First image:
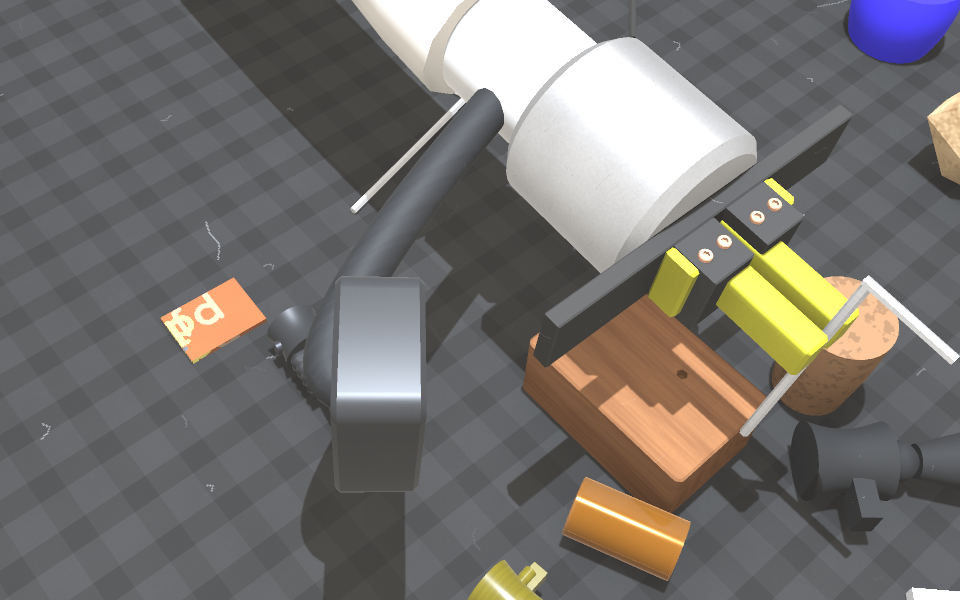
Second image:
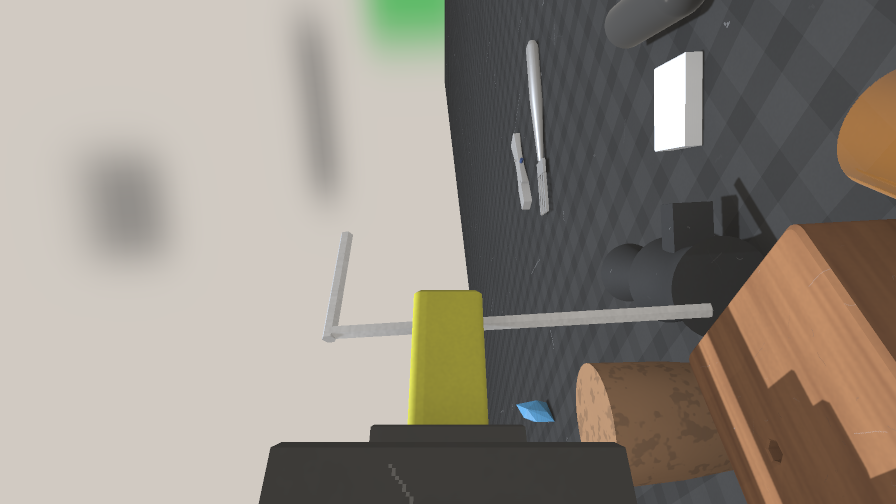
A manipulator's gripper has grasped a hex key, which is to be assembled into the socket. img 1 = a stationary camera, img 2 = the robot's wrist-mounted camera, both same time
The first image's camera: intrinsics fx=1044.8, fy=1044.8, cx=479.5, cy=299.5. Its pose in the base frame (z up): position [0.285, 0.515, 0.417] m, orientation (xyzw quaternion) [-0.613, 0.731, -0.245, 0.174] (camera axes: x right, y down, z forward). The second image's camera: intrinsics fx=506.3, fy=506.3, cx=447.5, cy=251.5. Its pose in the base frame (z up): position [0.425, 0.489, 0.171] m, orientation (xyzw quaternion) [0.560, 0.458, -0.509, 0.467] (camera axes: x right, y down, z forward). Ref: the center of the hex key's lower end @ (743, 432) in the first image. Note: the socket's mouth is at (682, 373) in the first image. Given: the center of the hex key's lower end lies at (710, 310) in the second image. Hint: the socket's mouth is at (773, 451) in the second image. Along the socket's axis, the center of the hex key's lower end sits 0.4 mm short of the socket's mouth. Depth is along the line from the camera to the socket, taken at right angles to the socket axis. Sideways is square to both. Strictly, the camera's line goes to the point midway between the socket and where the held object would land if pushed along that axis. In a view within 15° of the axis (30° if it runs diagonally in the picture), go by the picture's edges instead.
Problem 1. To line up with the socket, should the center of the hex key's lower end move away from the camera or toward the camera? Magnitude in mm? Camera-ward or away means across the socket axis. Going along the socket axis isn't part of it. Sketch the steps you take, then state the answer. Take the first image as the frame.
The first image: tip at (743, 432), socket at (682, 373)
The second image: tip at (710, 310), socket at (773, 451)
Let g be the gap along the axis, d the offset away from the first image's camera, and s the offset to the right in the first image
s ≈ 26.4 mm
In the first image it looks -10.6 mm out along the axis: 0.55 g + 0.83 d - 0.05 s = -10.6
In the second image it looks 3.5 mm out along the axis: 0.85 g + 0.43 d + 0.31 s = 3.5
Solving: g = 0.2 mm, d = -11.3 mm
Answer: Away, 11.3 mm
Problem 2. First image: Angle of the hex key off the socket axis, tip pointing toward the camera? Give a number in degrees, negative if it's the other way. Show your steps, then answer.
If it were straight, the hex key would be seen about 32° from end-on
It's seen about 39° from end-on
Its tail end leans 39 - 32 = 7° away from the camera, so its tip points toward the camera
Answer: 7
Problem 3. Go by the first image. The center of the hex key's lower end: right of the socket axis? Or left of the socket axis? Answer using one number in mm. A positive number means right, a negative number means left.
26.4
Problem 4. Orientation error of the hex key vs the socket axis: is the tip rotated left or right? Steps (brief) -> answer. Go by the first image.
Tip at (743, 432)
50 mm back along its center line: (812, 350)
If it were straight, that would be at (787, 353)
The difference has a component of 23.0 px right
At about 3.56 px/mm, that's 23.0 / 3.56 = 6.5 mm
Its tail end leans asin(6.5 / 50) = 7° that way, so its tip points left
Answer: Left
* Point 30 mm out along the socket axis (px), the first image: (701, 325)
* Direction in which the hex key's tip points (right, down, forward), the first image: [-0.21, 0.58, 0.79]
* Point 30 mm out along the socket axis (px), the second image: (607, 464)
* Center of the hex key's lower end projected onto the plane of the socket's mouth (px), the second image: (712, 310)
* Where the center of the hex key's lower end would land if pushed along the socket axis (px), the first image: (743, 433)
